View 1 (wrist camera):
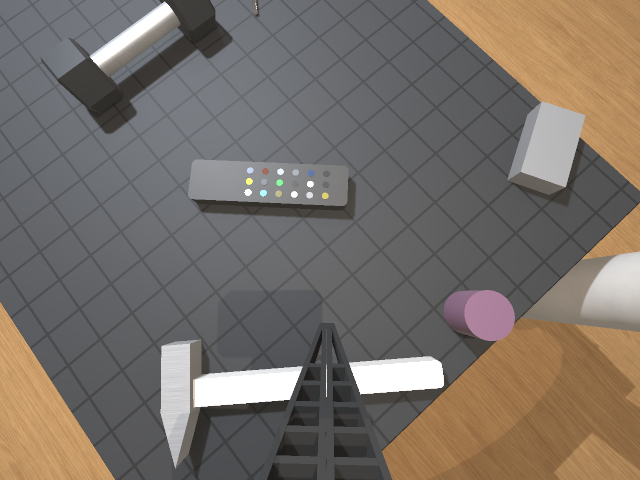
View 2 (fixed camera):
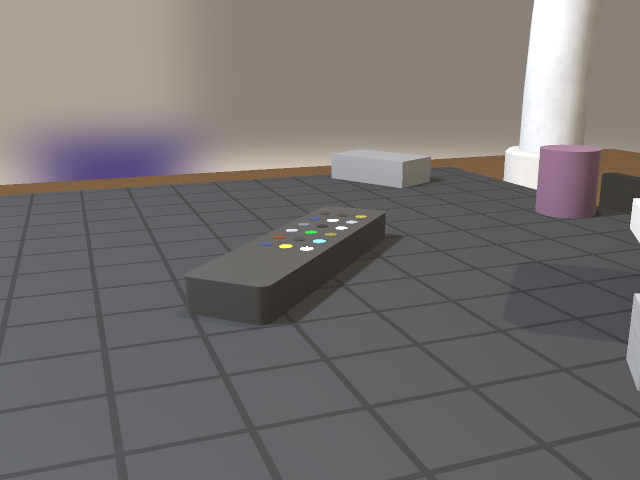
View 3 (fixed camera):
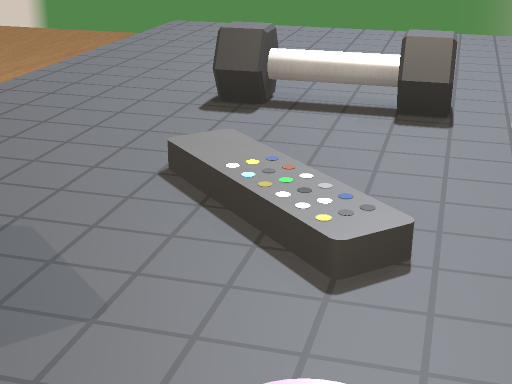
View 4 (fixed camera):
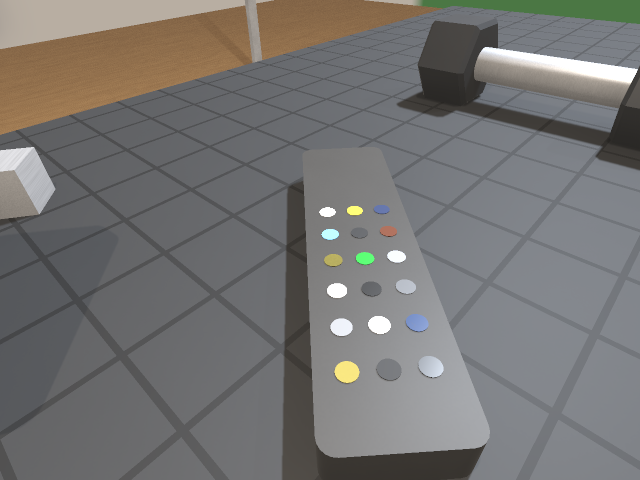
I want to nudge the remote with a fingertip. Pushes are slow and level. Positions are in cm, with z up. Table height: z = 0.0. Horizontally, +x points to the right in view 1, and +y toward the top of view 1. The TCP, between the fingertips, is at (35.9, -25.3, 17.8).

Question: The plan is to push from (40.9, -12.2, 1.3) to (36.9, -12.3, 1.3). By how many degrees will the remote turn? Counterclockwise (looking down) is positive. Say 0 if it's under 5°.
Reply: 0
